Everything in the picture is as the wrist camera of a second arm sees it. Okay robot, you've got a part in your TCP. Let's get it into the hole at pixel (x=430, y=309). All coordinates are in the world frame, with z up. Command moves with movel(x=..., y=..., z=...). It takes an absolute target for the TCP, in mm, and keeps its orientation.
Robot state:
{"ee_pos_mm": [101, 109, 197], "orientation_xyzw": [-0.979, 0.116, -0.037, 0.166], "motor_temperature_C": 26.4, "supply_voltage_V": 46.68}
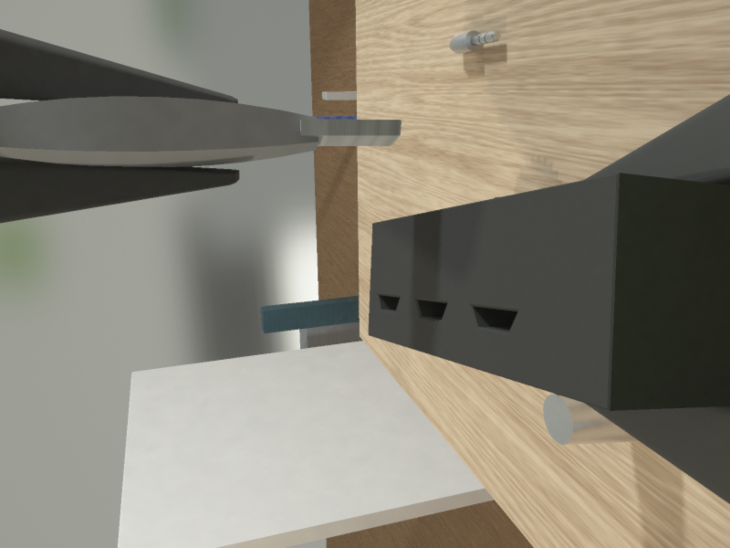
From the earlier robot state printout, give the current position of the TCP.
[101, 109, 197]
